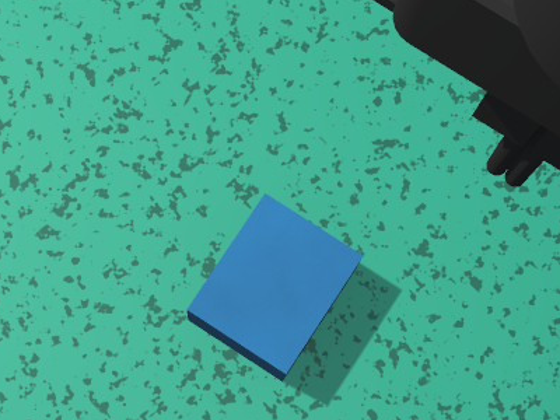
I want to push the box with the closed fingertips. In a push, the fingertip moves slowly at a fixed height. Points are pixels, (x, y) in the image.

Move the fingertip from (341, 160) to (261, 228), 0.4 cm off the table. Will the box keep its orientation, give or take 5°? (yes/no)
no
